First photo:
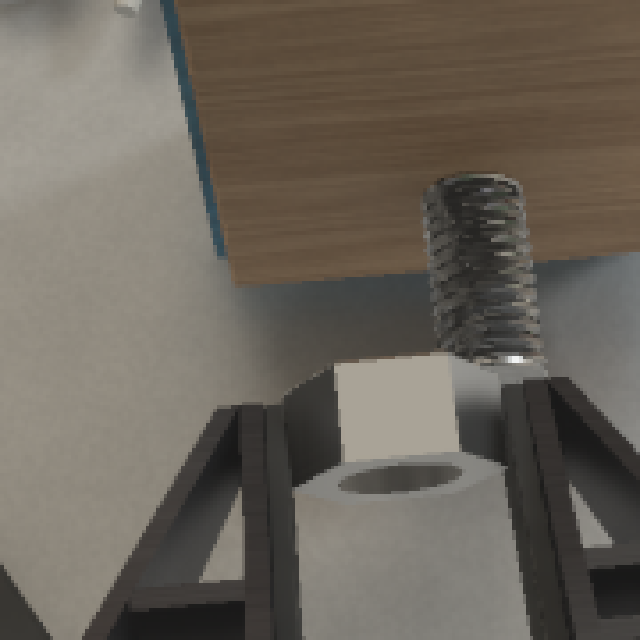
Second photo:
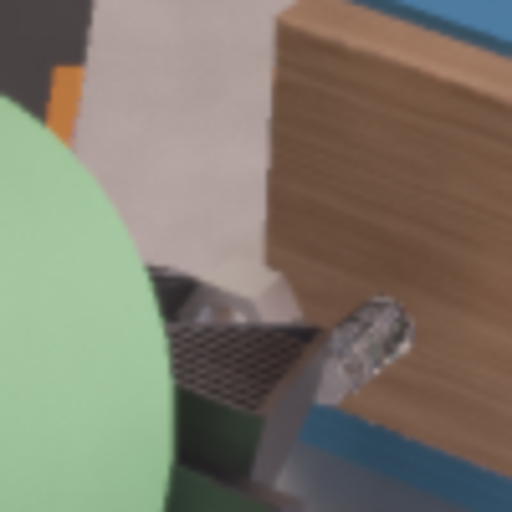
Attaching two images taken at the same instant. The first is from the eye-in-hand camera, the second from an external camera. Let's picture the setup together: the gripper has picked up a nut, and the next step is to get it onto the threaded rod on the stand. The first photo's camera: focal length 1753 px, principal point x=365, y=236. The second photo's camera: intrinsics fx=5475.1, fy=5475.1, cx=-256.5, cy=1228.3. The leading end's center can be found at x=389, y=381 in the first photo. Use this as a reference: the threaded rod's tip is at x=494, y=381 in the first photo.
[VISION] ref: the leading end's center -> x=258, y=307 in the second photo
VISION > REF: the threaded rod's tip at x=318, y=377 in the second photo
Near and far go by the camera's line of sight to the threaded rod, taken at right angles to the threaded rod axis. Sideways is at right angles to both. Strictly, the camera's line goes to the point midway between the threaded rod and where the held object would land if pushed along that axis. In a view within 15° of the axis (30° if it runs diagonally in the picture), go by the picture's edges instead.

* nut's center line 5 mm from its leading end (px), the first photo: x=397, y=452
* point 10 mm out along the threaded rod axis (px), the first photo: x=511, y=515
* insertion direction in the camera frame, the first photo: [-0.09, -0.91, 0.41]
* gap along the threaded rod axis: 2.0 mm
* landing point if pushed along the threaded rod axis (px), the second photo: x=268, y=301
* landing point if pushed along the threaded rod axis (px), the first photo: x=386, y=354

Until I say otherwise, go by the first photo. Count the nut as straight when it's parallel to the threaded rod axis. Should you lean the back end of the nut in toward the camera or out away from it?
toward

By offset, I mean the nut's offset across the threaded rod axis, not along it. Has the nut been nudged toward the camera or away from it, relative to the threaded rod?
Toward it

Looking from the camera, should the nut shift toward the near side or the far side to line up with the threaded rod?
Far side
